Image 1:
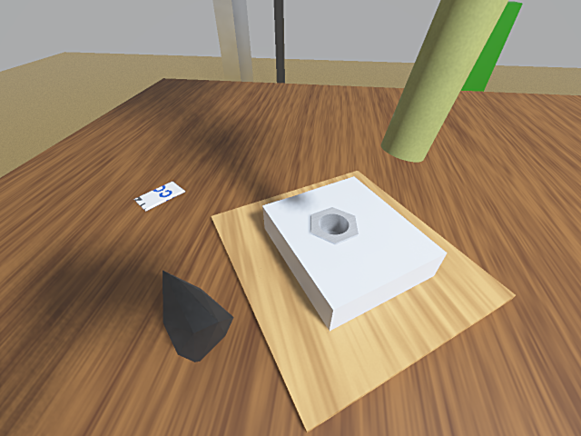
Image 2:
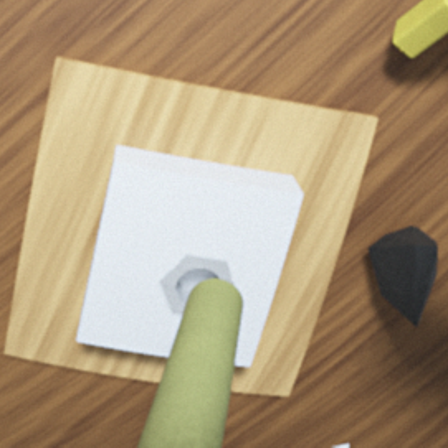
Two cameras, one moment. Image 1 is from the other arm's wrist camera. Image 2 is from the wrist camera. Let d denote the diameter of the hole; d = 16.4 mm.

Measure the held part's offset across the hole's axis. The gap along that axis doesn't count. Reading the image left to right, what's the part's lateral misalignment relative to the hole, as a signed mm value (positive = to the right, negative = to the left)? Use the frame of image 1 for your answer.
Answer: +21.8 mm
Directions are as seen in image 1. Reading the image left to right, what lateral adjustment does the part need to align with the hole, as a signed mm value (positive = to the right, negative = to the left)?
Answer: -21.8 mm
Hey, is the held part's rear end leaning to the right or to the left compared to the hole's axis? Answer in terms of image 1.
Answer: right
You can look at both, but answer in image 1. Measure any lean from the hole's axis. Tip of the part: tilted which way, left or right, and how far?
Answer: 9° to the left
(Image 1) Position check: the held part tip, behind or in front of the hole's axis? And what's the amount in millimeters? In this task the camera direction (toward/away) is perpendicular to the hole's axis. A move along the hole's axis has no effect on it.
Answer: in front, 14.4 mm
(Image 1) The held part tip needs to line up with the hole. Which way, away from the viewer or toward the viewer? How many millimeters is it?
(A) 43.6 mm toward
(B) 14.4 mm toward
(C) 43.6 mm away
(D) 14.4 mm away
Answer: D
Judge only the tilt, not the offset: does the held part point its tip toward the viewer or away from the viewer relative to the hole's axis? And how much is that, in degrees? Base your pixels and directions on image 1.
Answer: toward, 7°
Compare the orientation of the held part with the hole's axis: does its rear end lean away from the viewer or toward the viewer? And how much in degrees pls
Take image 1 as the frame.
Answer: away, 7°
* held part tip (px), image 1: [402, 151]
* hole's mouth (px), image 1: [333, 223]
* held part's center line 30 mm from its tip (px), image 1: [447, 56]
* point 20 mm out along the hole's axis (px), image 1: [337, 194]
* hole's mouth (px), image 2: [198, 287]
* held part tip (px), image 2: [215, 303]
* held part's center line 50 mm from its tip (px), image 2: [190, 405]
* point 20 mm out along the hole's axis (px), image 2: [203, 316]
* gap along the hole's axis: 54.7 mm
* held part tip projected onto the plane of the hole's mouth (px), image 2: [199, 223]
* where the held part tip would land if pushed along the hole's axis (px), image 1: [372, 252]
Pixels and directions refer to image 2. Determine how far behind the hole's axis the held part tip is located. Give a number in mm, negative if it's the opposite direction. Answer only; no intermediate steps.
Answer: -25.7
